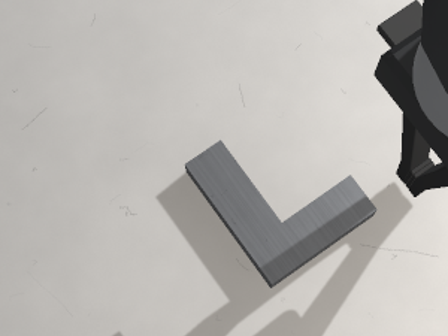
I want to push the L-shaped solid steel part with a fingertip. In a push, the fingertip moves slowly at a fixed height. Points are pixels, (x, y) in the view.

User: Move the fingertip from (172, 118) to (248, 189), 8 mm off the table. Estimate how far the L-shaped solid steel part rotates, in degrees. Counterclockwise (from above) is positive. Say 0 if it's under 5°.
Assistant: 0
